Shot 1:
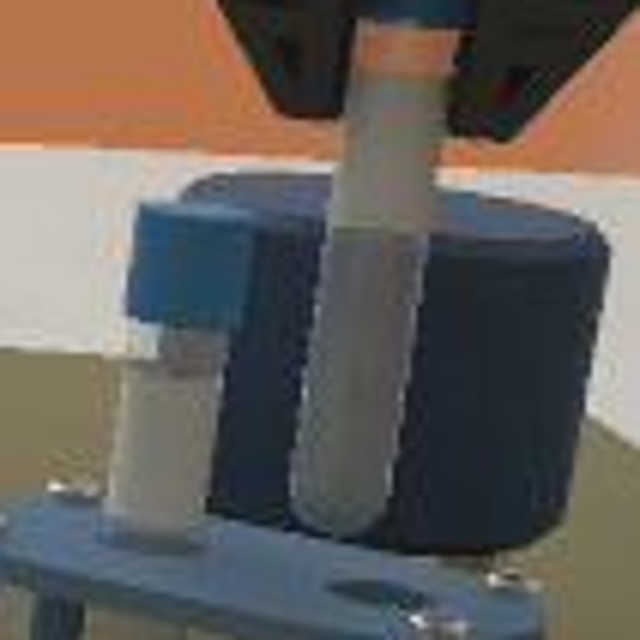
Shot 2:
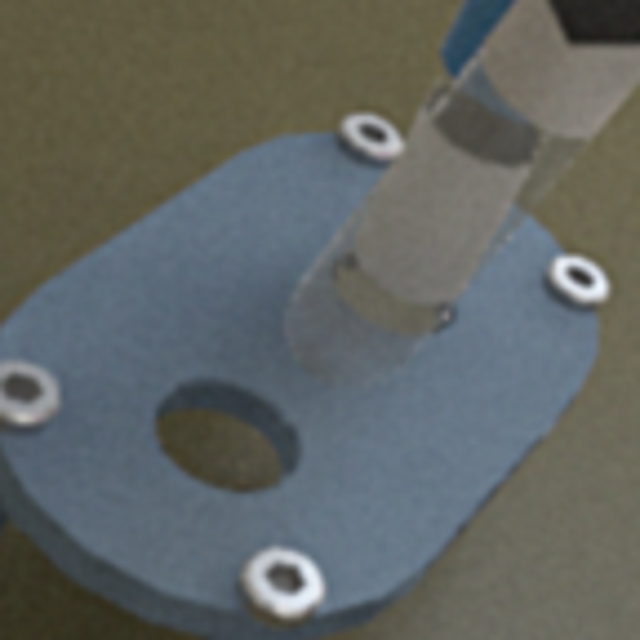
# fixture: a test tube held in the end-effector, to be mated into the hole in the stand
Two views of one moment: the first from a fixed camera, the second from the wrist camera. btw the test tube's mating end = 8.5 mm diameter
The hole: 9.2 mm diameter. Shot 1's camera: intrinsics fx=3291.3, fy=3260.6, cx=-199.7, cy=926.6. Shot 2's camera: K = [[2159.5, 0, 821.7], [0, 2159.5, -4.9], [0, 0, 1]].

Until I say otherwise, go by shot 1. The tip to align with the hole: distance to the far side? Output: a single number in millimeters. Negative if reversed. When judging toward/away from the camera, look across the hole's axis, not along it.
-3.5

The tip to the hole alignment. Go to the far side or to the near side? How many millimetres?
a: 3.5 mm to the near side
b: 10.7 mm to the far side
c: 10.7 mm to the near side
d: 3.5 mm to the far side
a

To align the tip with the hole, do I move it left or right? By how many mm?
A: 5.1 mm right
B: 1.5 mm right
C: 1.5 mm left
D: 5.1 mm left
A

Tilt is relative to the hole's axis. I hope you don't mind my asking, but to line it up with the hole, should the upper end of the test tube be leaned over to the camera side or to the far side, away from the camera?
Camera side
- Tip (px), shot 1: (332, 533)
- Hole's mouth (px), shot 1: (383, 593)
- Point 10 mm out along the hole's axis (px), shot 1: (401, 480)
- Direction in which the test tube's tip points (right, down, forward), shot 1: [-0.12, 0.97, 0.20]
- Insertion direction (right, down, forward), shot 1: [-0.09, 0.93, 0.35]
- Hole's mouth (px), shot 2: (227, 434)
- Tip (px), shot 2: (320, 363)
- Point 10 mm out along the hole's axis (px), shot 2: (286, 320)
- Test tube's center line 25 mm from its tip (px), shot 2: (533, 96)
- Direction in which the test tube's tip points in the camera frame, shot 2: [-0.60, 0.71, 0.38]
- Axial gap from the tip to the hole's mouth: 3.8 mm
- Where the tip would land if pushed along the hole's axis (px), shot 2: (298, 405)
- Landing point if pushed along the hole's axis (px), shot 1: (325, 576)
